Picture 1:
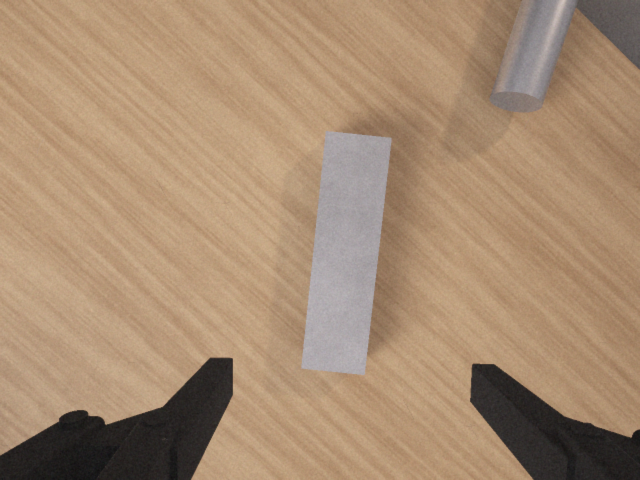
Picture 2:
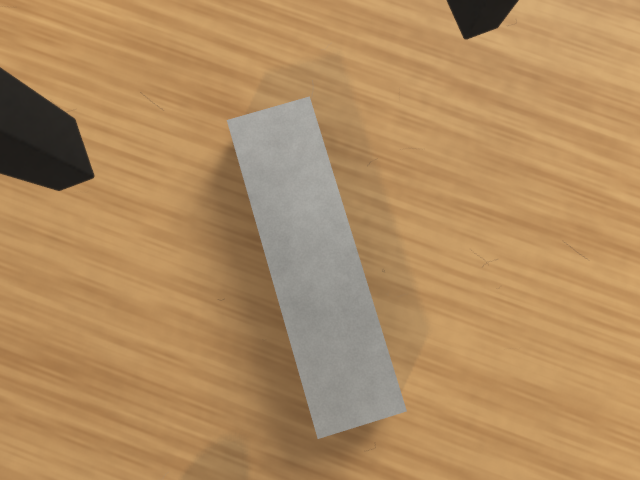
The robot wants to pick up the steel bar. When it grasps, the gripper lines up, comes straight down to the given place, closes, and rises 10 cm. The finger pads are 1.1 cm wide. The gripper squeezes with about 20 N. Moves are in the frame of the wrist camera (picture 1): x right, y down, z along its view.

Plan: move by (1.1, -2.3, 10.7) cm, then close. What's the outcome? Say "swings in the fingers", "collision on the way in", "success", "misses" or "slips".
success

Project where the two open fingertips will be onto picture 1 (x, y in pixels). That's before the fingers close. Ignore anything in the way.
(294, 267) and (414, 270)

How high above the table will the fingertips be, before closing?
0.7 cm
